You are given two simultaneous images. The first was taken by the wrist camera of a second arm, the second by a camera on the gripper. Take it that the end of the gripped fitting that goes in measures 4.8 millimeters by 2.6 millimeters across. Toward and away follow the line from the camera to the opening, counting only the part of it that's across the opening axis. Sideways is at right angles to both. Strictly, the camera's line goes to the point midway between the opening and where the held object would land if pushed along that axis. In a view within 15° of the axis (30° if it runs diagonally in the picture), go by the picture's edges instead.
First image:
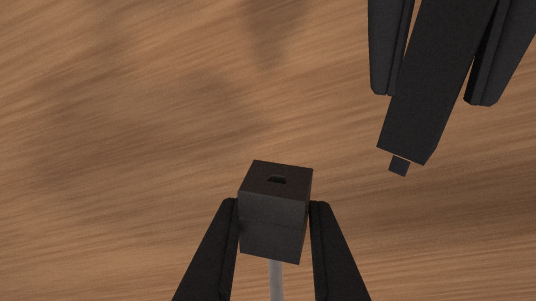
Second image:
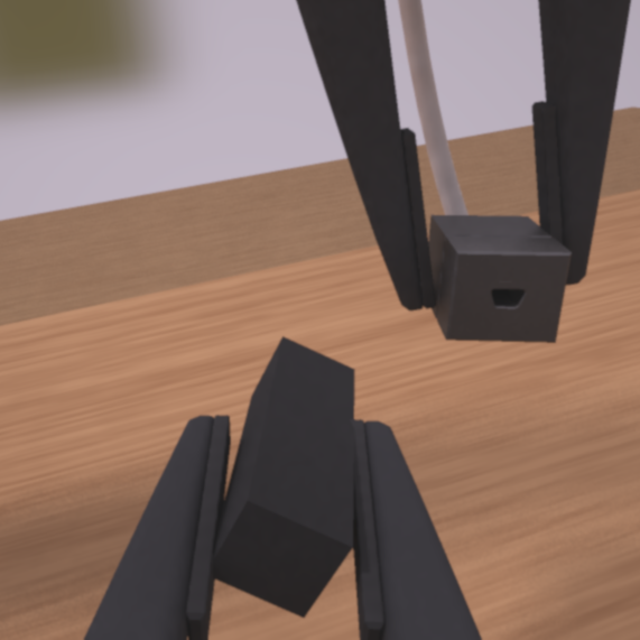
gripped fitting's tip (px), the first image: (397,171)
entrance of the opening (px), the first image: (277,178)
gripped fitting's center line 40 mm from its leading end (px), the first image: (453,19)
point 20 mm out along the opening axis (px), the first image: (280,111)
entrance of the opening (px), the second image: (507,298)
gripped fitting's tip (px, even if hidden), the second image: (305,359)
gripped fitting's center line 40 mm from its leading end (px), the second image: (282,520)
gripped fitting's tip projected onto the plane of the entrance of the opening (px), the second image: (305,358)
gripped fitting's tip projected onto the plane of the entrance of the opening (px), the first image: (397,172)

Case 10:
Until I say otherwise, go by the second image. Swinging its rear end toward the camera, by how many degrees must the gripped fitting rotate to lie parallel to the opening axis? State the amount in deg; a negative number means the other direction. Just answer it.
+1.0

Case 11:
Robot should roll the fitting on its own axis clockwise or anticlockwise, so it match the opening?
anticlockwise

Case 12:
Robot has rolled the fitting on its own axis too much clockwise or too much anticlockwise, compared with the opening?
clockwise

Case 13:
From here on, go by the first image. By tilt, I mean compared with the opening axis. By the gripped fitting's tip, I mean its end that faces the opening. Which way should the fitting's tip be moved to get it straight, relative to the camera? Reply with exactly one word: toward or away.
away

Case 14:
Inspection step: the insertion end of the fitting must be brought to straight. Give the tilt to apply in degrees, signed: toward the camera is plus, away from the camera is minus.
-2.9°
